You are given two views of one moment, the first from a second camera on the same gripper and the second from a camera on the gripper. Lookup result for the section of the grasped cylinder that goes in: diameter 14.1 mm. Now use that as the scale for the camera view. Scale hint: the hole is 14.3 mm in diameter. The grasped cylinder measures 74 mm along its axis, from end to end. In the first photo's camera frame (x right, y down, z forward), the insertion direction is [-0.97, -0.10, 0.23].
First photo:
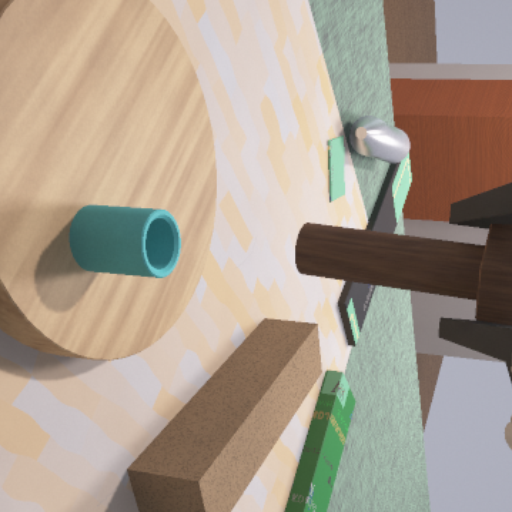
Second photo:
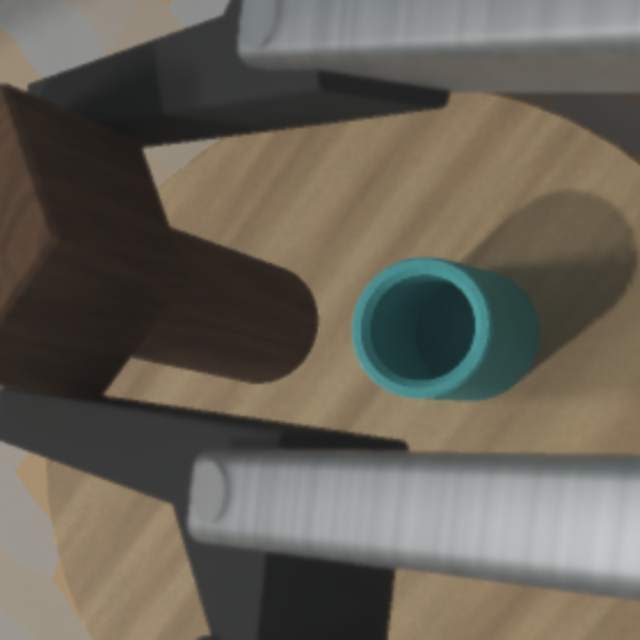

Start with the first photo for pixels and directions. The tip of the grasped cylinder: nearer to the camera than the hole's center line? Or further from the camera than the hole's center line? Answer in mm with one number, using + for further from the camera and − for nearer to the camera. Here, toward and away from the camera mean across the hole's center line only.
5.1
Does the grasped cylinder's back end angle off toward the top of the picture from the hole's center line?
No
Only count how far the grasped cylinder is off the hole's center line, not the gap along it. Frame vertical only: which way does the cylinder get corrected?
Toward the bottom
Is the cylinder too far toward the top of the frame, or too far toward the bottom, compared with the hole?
Too far toward the top
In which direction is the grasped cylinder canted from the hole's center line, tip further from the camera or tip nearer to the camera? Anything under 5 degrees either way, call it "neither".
neither
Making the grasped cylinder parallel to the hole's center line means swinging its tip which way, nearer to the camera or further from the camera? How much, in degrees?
1 degree nearer
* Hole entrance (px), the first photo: [162, 244]
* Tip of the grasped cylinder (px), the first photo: [305, 248]
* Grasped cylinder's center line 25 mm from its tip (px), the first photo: [393, 260]
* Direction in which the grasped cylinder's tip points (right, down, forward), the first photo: [-0.96, -0.16, 0.24]
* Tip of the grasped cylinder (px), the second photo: [260, 324]
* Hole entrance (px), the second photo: [419, 327]
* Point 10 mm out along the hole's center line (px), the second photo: [393, 323]
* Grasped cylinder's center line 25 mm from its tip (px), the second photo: [168, 297]
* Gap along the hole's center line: 40.3 mm
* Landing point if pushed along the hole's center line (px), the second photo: [381, 339]
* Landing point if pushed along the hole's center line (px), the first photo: [173, 238]
